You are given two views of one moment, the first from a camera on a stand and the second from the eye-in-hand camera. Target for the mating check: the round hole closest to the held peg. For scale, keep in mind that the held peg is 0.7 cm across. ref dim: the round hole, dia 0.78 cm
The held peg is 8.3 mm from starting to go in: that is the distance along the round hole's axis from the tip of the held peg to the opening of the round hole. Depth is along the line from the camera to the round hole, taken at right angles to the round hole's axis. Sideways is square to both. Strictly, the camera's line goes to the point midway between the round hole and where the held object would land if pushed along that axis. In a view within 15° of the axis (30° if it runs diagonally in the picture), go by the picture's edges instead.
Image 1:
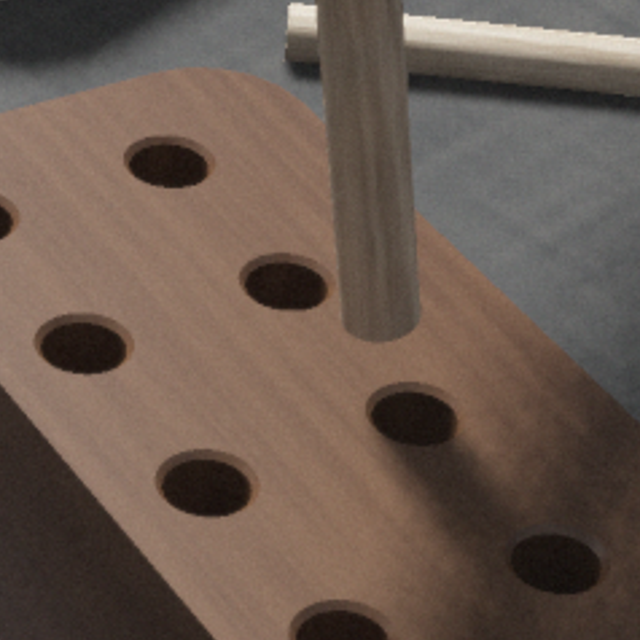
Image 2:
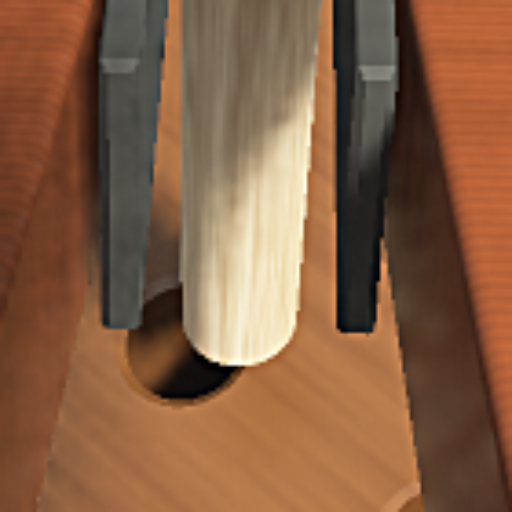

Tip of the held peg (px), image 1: (380, 316)
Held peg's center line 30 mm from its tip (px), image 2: (250, 30)
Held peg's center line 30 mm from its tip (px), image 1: (361, 37)
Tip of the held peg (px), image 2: (239, 313)
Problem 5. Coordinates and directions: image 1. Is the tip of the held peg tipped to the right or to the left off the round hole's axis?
Right
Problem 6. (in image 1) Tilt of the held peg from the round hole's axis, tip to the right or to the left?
Right
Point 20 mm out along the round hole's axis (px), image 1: (442, 230)
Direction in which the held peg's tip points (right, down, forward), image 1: [0.07, 0.72, 0.69]
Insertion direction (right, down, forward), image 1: [-0.09, 0.76, 0.64]
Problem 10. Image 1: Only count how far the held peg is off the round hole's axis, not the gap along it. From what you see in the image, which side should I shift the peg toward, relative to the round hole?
The right
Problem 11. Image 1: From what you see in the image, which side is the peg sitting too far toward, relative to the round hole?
The left
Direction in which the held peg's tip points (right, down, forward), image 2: [-0.08, 0.67, 0.74]
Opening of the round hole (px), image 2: (183, 338)
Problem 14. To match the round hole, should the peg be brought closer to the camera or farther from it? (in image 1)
Closer
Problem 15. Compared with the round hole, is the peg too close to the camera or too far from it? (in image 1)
Too far
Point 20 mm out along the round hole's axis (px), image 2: (135, 211)
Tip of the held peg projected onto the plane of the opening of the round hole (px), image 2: (254, 360)
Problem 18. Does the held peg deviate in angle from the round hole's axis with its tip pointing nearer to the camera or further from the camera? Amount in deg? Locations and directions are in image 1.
Further, 5°
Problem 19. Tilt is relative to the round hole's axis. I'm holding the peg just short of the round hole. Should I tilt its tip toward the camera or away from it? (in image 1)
Toward the camera.
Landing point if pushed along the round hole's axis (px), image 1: (371, 389)
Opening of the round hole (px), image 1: (415, 413)
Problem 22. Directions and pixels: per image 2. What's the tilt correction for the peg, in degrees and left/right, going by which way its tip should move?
9° right
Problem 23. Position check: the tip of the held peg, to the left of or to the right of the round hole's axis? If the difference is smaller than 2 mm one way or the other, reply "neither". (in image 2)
Right
